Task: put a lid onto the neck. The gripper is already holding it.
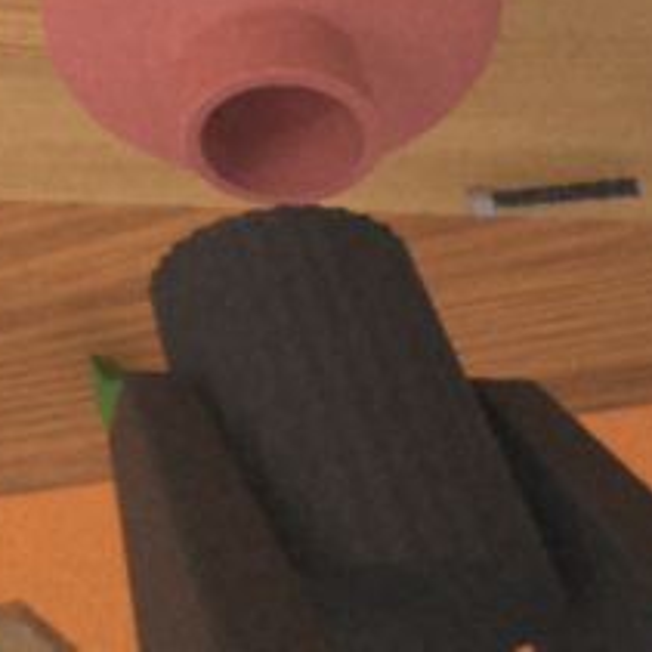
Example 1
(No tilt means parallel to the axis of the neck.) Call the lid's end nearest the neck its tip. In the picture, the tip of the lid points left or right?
left
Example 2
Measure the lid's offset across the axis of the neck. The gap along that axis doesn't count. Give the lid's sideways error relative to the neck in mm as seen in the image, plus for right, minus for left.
-2.6 mm
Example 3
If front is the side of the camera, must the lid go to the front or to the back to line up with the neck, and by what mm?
To the front, 3.9 mm.
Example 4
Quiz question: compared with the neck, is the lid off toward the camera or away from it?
Away from it
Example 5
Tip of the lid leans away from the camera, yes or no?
No
